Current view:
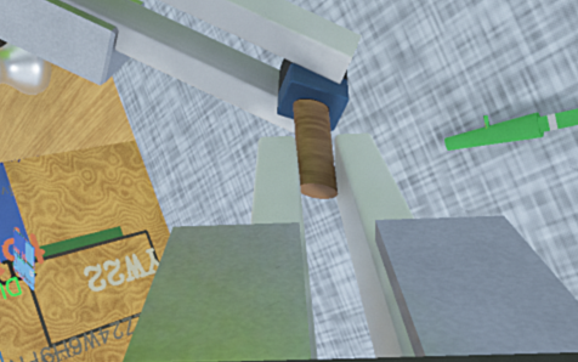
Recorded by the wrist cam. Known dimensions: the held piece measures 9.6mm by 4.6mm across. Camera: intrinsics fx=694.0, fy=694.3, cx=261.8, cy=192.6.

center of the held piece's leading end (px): (310, 107)
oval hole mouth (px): (312, 107)
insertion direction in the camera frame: [0.05, -0.66, 0.75]
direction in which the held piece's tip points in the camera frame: [0.00, -0.71, 0.71]
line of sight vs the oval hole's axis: 34.2°
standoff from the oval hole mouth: 3.1 mm
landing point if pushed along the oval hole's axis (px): (310, 100)
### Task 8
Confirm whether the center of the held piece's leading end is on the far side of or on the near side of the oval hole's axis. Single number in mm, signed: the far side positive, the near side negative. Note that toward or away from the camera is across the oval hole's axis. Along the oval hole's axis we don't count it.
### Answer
-2.2
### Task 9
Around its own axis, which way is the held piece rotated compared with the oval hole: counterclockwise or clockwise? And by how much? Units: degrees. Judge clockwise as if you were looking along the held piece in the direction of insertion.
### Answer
counterclockwise, 3.7°
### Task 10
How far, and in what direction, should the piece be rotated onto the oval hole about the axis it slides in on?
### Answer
3.7 degrees clockwise
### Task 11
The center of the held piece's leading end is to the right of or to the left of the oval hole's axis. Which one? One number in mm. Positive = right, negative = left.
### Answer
-0.5
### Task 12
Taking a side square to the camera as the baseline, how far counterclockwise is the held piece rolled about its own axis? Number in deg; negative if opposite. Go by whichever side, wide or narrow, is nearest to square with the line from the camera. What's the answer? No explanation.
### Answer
-21.3
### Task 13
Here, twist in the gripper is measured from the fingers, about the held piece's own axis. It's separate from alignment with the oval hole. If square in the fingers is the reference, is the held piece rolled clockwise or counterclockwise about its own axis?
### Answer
clockwise
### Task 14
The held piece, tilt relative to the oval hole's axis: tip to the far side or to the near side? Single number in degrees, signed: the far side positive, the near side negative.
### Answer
-3.7
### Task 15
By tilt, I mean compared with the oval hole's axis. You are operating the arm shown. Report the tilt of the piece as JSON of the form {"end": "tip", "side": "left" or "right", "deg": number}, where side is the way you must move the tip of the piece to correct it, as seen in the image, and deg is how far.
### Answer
{"end": "tip", "side": "right", "deg": 3.0}
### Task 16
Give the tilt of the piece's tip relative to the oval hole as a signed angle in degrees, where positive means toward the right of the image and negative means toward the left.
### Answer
-3.0°
